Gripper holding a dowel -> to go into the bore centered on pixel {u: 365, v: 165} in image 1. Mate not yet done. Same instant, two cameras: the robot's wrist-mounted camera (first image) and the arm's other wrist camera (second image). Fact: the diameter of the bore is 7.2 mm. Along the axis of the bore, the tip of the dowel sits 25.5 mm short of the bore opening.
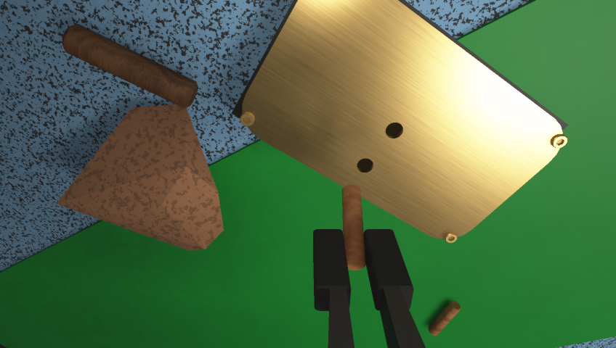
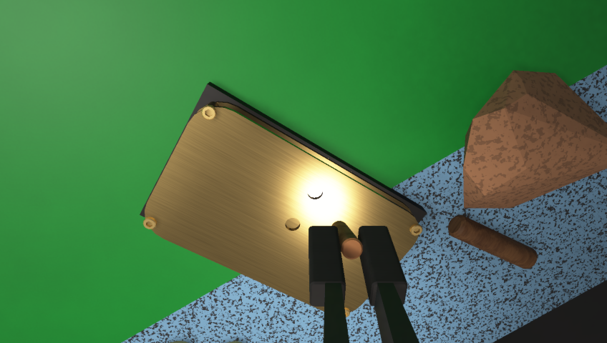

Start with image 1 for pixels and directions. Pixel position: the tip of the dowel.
[351, 189]
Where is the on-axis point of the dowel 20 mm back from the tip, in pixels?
[353, 236]
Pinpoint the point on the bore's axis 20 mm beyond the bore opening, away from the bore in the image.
[369, 190]
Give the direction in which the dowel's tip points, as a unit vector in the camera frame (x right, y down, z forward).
[0.04, -0.78, 0.62]
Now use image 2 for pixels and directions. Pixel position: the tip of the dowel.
[339, 229]
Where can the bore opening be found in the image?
[315, 192]
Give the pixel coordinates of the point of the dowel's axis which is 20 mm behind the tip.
[346, 240]
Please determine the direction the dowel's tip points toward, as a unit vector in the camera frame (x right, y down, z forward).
[-0.04, -0.06, 1.00]
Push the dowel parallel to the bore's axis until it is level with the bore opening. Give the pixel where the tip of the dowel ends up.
[331, 199]
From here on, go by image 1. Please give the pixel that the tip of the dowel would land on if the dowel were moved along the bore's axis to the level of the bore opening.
[347, 157]
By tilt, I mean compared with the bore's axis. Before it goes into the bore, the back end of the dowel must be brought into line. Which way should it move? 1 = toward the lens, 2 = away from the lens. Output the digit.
1
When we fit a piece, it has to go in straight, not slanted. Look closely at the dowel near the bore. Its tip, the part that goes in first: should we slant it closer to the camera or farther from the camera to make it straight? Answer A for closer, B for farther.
B
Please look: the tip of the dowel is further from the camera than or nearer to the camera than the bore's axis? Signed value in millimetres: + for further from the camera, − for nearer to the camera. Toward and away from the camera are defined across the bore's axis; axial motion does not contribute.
-5
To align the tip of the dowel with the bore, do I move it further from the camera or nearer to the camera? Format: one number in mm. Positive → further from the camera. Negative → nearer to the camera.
5
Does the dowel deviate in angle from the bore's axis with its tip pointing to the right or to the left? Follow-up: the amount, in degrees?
4° right
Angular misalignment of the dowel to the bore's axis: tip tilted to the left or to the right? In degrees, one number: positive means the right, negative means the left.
4
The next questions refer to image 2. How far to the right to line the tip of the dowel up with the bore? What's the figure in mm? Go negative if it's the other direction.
-7
